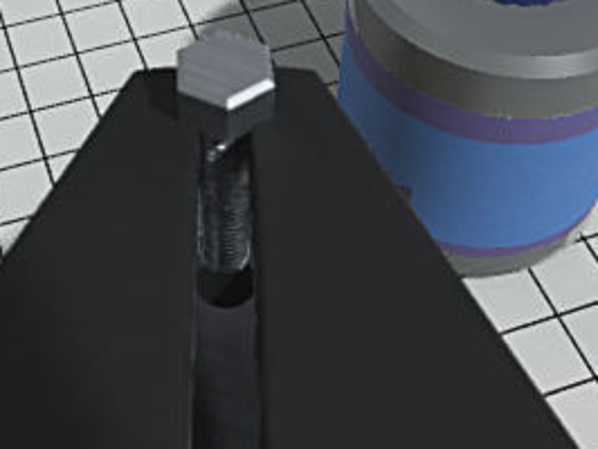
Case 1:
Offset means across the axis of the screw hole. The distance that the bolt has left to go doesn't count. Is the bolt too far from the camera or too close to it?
Too close to the camera, by 2.8 mm.

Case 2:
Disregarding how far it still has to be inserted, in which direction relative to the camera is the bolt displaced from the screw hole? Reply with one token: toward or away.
toward
